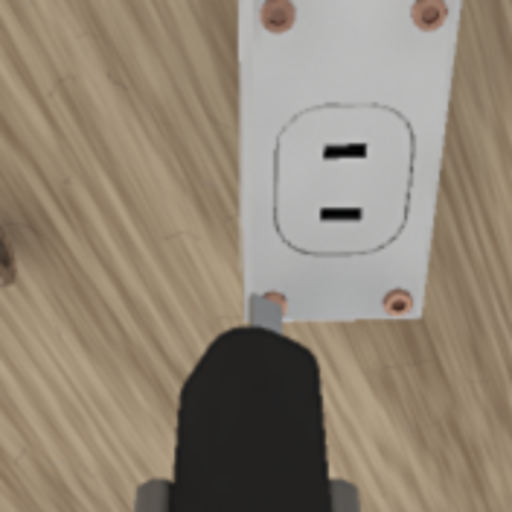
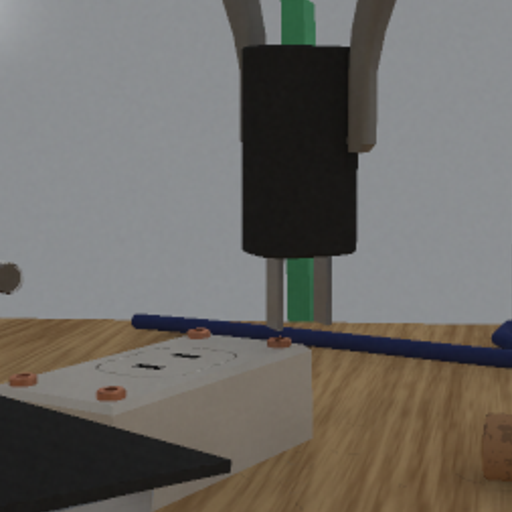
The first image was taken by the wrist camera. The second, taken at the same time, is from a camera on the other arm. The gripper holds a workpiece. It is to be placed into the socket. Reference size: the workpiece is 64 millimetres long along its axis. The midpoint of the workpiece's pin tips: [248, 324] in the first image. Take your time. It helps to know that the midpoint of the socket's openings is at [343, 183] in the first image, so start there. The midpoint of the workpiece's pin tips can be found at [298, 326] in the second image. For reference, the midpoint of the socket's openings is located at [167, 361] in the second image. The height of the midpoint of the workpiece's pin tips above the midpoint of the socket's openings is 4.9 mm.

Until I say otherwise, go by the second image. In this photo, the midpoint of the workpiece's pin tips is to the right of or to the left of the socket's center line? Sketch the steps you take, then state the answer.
Leading end at [298, 326], socket at [167, 361]
Gap along the axis ≈ 4.9 mm
Pushed straight in, it lands at [299, 346]
Its miss has a component of 131.6 px right
Scale that way ≈ 4.37 px/mm
Offset = 131.6 / 4.37 = 30.1 mm
Answer: right

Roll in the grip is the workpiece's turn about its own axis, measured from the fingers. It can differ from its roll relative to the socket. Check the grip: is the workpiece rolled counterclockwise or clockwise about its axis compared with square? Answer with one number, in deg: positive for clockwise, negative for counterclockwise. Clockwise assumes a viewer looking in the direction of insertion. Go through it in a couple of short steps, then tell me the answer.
Across its leading end, its midline runs from [271, 329] to [325, 323]
Square in the fingers, that would run from [281, 331] to [315, 321]
So it's rolled about 29° clockwise
Answer: 29

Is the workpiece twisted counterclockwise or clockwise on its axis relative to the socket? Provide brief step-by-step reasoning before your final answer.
Across its leading end, its midline runs from [271, 329] to [325, 323]
Matched to the socket, that would run from [281, 331] to [315, 321]
So it's rolled about 29° clockwise
Answer: clockwise

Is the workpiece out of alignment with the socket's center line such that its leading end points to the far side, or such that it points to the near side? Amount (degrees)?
far side, 2°

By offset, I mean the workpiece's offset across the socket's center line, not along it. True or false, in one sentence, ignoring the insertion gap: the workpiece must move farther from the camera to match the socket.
False, it must not move farther from the camera.

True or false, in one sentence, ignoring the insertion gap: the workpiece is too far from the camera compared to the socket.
True, it is too far from the camera.

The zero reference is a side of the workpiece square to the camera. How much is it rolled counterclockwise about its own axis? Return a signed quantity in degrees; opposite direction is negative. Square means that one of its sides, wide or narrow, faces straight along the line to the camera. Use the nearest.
28

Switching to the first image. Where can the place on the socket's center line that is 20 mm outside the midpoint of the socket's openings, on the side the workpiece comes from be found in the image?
[356, 244]

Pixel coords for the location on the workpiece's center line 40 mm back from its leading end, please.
[248, 473]

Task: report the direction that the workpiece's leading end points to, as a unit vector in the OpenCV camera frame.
[0.00, -0.60, 0.80]

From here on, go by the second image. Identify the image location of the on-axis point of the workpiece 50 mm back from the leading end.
[300, 110]

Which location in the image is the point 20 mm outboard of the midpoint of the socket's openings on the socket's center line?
[164, 272]

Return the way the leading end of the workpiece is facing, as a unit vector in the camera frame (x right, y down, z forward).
[-0.01, 0.99, 0.14]

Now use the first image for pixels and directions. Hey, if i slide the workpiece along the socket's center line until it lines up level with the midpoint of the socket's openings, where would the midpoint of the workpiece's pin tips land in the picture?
[247, 309]
